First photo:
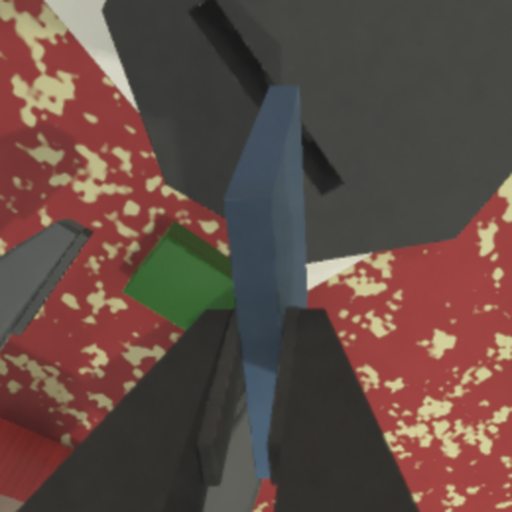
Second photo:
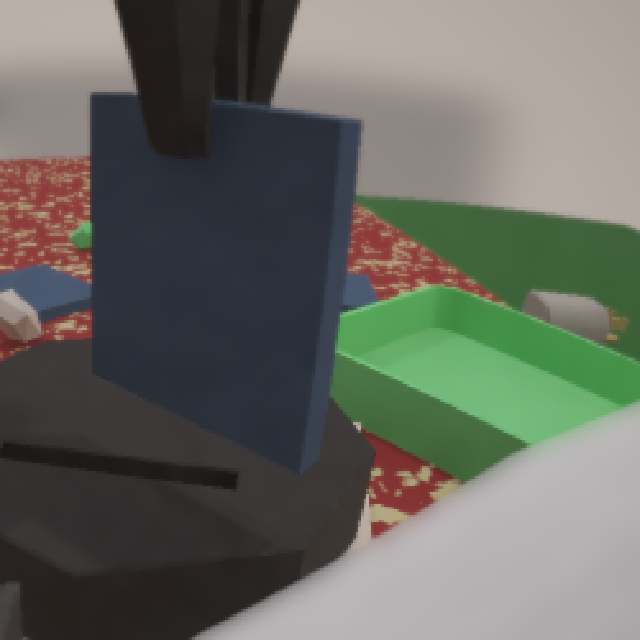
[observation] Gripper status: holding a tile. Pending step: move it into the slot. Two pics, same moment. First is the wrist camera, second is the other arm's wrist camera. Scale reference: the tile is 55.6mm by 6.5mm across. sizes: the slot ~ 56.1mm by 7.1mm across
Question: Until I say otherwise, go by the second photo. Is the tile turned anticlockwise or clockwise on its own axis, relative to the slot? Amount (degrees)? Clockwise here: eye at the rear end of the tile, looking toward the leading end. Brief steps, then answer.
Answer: Across its leading end, its midline runs from (103, 369) to (308, 468)
Matched to the slot, that would run from (64, 398) to (331, 429)
So it's rolled about 33° clockwise
Final answer: Clockwise, 33°
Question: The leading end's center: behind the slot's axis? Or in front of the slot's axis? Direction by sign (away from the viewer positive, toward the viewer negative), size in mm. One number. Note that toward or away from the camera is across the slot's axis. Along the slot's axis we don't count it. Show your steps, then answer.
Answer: The second photo: leading end at (195, 413), slot at (113, 463)
The first photo: leading end at (290, 200), slot at (271, 104)
Let g be the gap along the axis, d the offset away from the second photo's camera, and s the offset to the right in the second photo
s ≈ 17.1 mm
In the second photo it looks 10.1 mm out along the axis: 0.84 g + 0.55 d - 0.03 s = 10.1
In the first photo it looks 19.5 mm out along the axis: 0.29 g - 0.88 d + 0.37 s = 19.5
Solving: g = 18.5 mm, d = -8.9 mm
Final answer: -8.9
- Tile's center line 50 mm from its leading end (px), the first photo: (269, 318)
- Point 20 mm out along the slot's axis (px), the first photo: (262, 128)
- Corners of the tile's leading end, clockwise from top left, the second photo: (92, 373), (113, 365), (318, 461), (298, 475)
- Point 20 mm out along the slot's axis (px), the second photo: (113, 384)
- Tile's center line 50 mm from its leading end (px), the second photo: (207, 164)
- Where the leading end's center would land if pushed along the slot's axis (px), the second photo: (190, 488)
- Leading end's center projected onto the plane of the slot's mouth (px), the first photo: (295, 172)
